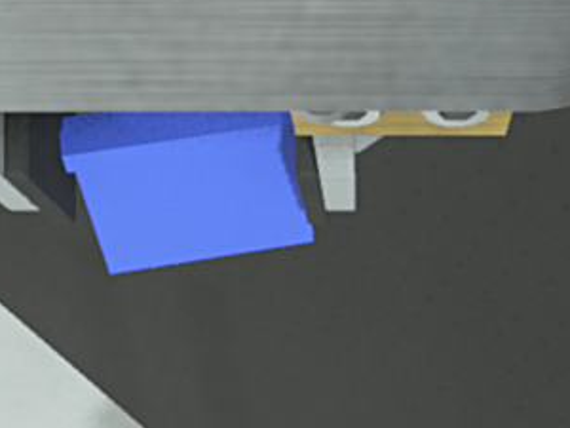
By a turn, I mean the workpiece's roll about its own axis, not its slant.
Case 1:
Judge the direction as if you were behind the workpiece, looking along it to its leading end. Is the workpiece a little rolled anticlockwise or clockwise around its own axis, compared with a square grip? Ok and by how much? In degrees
Anticlockwise, 12.5 degrees
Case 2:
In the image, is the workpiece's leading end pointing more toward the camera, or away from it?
Away
